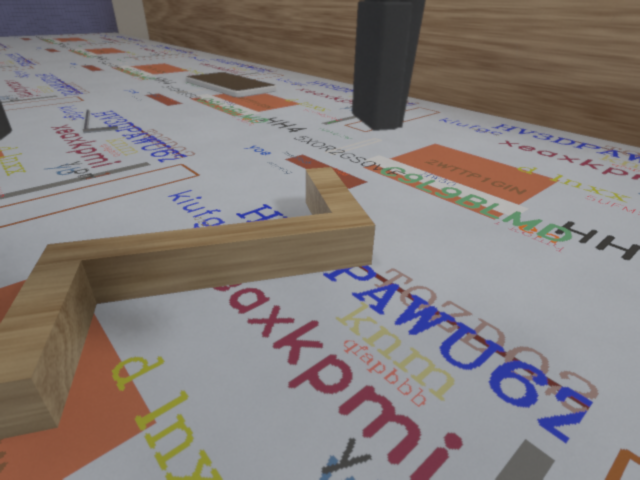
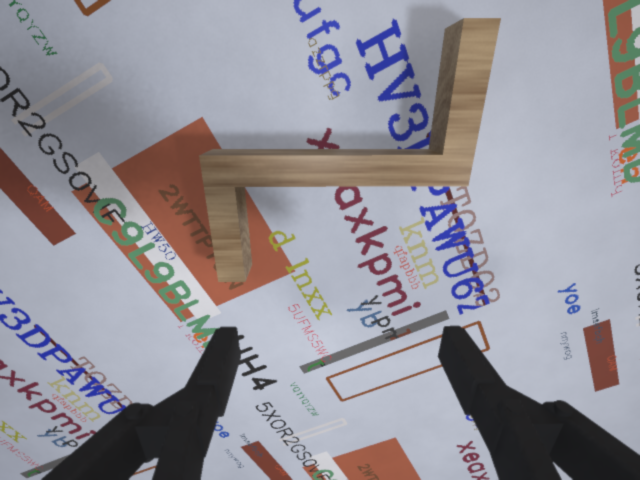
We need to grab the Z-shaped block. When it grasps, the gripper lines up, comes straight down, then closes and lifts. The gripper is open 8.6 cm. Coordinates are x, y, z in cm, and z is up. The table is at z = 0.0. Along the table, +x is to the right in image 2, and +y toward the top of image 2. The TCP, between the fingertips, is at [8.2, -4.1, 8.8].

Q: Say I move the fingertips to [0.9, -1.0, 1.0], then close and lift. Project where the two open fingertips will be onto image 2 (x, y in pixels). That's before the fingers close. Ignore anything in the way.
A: [143, 214] and [284, 214]

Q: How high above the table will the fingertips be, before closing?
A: 1.0 cm

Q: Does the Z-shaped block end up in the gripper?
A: Yes

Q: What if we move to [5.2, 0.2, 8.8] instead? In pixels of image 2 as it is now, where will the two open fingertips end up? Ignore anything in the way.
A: [146, 252] and [377, 252]

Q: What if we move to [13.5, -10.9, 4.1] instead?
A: [348, 373] and [480, 372]

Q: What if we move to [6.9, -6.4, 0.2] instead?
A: [251, 282] and [373, 281]
